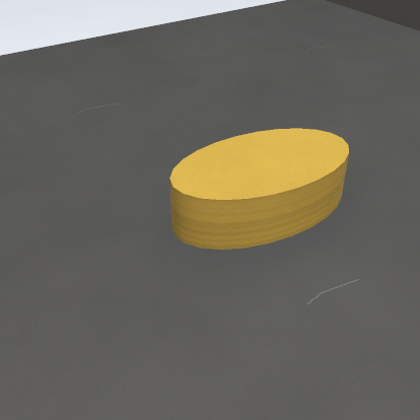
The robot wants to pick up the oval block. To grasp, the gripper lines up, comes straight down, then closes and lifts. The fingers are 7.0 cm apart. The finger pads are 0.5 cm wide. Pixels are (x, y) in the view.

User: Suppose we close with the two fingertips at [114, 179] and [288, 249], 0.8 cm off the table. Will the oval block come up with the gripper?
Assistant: No.
